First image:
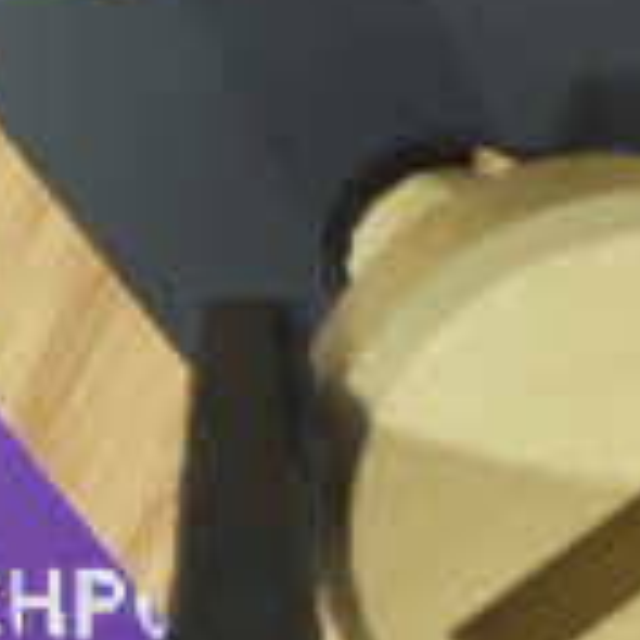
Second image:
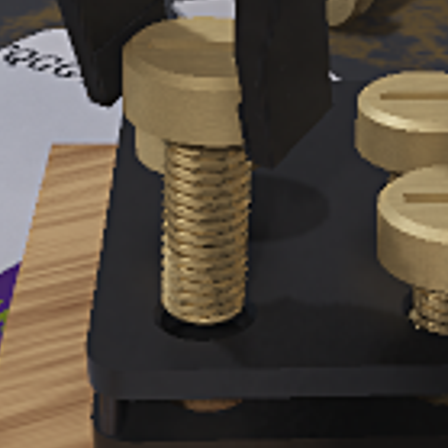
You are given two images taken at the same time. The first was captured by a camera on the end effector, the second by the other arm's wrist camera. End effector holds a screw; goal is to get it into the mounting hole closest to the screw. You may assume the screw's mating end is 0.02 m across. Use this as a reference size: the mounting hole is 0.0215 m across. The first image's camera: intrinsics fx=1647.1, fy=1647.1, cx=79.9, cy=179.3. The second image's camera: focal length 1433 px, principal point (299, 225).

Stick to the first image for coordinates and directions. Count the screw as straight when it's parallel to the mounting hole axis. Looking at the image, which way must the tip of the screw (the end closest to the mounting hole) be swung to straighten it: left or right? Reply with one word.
right
